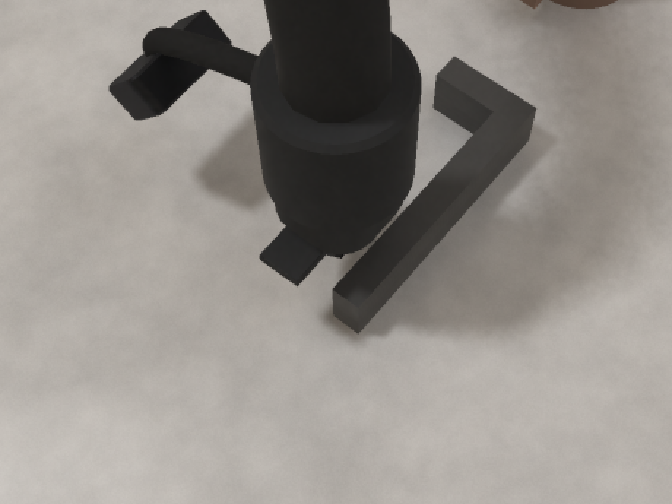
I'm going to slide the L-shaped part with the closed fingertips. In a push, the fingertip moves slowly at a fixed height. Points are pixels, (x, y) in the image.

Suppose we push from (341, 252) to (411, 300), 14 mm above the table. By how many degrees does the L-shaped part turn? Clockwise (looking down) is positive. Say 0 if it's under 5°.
-20
